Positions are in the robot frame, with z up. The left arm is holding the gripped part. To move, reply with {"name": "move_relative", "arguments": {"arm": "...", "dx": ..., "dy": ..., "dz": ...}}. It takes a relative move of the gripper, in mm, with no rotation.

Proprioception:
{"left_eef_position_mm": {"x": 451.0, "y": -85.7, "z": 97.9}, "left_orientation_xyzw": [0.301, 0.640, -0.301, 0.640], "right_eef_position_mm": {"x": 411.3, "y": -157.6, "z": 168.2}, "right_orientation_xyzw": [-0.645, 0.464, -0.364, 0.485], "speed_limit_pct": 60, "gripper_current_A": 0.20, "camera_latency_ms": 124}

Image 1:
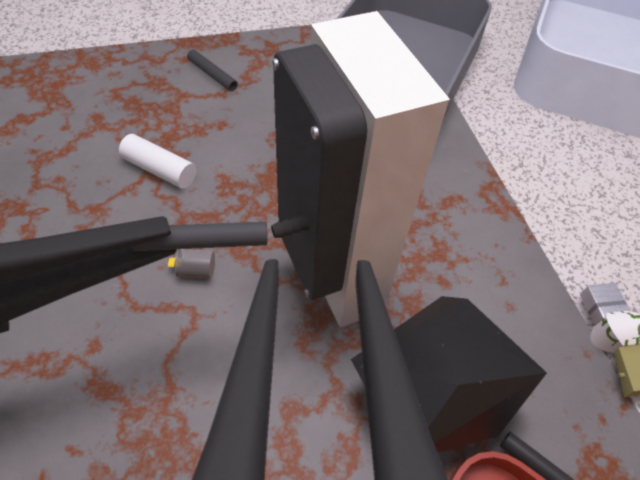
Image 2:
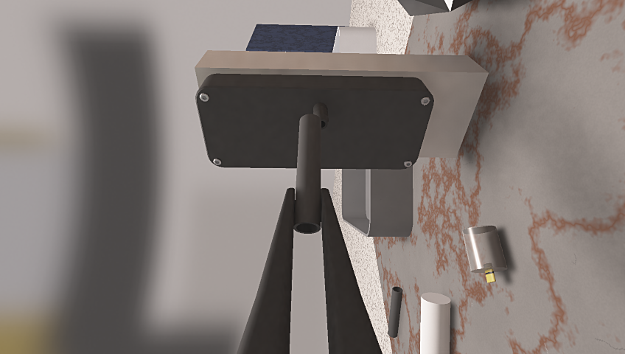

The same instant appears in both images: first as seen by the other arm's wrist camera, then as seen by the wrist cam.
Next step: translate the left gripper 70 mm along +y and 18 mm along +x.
{"name": "move_relative", "arguments": {"arm": "left", "dx": 18.0, "dy": 70.0, "dz": 0.0}}
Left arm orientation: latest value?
[0.301, 0.640, -0.301, 0.640]
